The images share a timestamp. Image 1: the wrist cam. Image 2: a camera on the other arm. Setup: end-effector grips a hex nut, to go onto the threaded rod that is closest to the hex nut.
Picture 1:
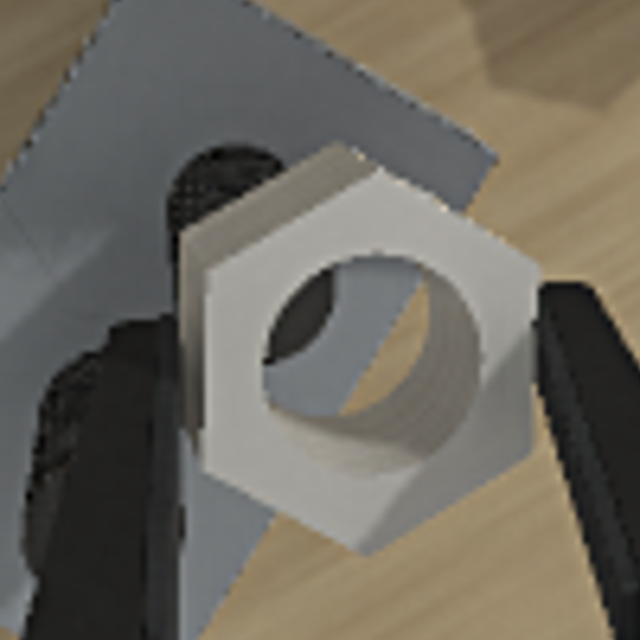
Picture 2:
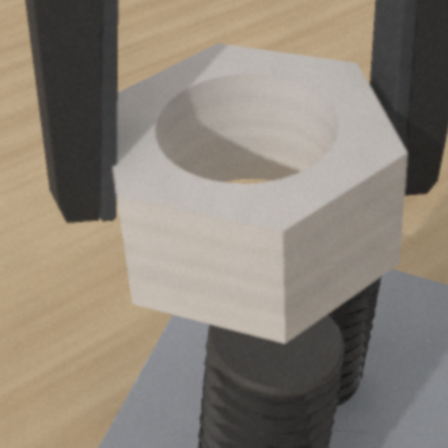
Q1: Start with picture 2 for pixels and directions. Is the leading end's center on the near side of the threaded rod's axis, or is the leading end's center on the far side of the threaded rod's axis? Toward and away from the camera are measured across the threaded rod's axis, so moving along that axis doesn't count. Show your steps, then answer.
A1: Picture 2: leading end at (250, 233), threaded rod at (275, 337)
Picture 1: leading end at (330, 317), threaded rod at (256, 287)
Let g be the gap along the axis, d the offset away from picture 2's camera, and s the offset to the right in picture 2
s ≈ -3.9 mm
In picture 2 it looks 9.7 mm out along the axis: 0.7 g + 0.72 d + 0.02 s = 9.7
In picture 1 it looks 5.2 mm across the axis (right is positive): -0.56 d - 0.83 s = 5.2
Solving: g = 17.6 mm, d = -3.5 mm
Final answer: Near side
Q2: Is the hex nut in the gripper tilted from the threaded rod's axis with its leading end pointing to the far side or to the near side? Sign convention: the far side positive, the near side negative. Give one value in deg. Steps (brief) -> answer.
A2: If it were straight, the hex nut would be seen about 50° from end-on
It's seen about 47° from end-on
Its back end leans 50 - 47 = 3° to the near side, so its leading end points to the far side
Final answer: +3
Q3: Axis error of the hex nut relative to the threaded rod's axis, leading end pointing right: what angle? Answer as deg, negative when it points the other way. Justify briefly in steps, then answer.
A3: Leading end at (250, 233)
10 mm back along its center line: (246, 155)
If it were straight, that would be at (258, 152)
The difference has a component of 11.1 px left
At about 10.58 px/mm, that's 11.1 / 10.58 = 1.0 mm
Its back end leans asin(1.0 / 10) = 6° that way, so its leading end points right
Final answer: +6
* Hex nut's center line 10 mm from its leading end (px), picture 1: (361, 351)
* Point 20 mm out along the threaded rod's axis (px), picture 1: (275, 353)
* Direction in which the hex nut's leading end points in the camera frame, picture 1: [-0.19, -0.07, 0.98]
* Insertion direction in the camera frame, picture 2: [-0.01, 0.85, 0.53]
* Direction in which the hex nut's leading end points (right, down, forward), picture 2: [0.10, 0.83, 0.55]
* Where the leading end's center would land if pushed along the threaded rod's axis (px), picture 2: (238, 356)
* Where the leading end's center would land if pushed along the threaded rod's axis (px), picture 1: (307, 263)
